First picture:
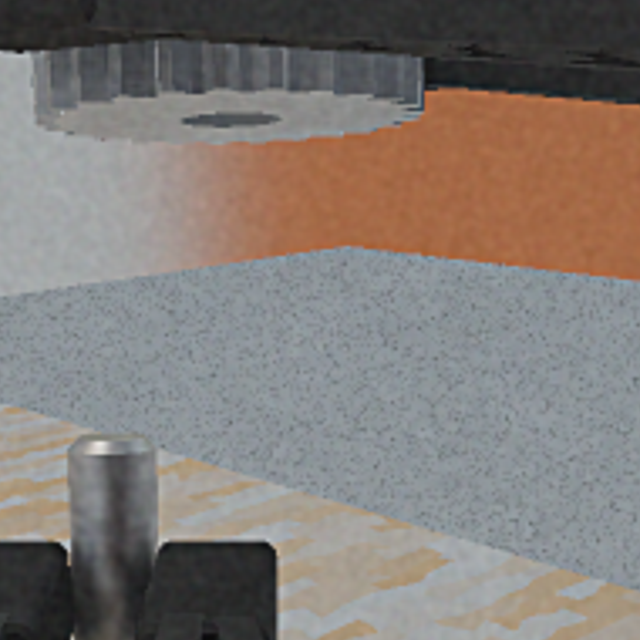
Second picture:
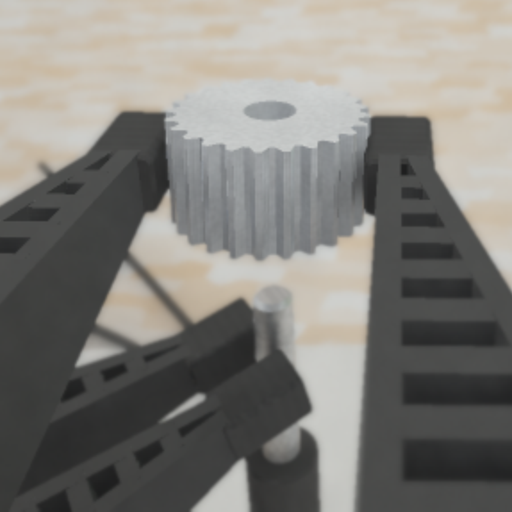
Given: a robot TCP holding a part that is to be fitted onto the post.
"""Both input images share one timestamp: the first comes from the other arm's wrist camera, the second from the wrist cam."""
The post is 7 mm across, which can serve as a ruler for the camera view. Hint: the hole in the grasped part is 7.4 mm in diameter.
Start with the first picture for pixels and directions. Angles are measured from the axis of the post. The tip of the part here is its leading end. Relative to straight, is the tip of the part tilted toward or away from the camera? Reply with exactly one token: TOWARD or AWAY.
TOWARD

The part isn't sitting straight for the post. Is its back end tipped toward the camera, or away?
Away

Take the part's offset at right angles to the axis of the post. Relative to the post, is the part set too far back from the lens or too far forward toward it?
Too far forward toward the lens, 5 mm.

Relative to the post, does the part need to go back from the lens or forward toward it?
Back from the lens, 5 mm.

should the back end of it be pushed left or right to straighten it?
right
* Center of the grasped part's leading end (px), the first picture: [231, 120]
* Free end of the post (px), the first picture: [111, 436]
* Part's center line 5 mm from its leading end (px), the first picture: [228, 49]
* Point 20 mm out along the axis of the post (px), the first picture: [104, 175]
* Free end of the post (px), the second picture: [272, 294]
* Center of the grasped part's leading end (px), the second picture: [271, 208]
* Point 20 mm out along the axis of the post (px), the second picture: [266, 194]
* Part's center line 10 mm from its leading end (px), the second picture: [270, 146]
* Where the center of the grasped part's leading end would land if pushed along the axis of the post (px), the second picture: [278, 336]
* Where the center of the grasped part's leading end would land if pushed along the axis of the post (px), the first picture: [235, 443]

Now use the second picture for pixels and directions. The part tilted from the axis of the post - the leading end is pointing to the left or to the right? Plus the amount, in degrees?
2° left
